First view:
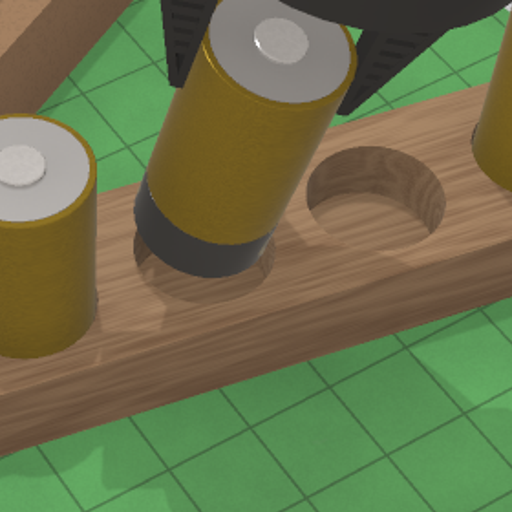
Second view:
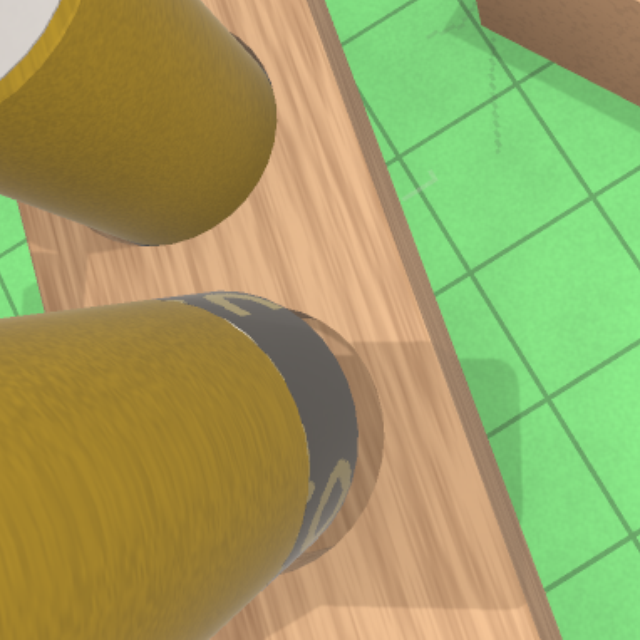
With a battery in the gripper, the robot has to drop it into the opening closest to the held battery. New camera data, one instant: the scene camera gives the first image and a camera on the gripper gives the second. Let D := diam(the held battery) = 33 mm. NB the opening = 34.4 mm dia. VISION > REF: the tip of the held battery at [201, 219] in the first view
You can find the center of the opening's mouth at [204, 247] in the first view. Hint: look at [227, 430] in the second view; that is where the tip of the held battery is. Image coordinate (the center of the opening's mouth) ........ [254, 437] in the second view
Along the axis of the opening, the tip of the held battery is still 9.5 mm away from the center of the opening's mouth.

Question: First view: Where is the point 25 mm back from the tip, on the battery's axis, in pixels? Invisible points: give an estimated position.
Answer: [230, 154]
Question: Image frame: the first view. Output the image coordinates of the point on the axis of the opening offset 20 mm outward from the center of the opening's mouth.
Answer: [210, 190]
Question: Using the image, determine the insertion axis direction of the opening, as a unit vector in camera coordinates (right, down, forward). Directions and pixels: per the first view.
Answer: [0.00, 0.52, 0.86]
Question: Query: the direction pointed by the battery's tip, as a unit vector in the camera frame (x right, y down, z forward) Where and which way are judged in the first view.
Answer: [-0.19, 0.41, 0.89]
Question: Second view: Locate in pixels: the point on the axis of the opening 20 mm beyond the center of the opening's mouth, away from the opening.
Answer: [182, 446]
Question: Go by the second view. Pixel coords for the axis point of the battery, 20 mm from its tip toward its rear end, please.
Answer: [118, 480]
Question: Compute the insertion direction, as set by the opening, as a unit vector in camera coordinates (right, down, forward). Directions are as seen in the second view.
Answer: [0.12, 0.20, 0.97]
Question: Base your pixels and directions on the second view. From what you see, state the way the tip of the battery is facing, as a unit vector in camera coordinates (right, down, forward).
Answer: [0.21, 0.00, 0.98]
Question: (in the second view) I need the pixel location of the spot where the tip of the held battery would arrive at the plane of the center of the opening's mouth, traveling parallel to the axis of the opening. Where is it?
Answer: [257, 427]
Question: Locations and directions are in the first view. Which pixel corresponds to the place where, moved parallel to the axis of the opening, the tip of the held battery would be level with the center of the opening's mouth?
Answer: [198, 246]
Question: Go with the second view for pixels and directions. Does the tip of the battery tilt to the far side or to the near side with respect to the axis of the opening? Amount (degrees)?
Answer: 7° to the near side
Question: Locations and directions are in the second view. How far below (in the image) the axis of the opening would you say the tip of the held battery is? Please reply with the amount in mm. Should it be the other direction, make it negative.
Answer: -1
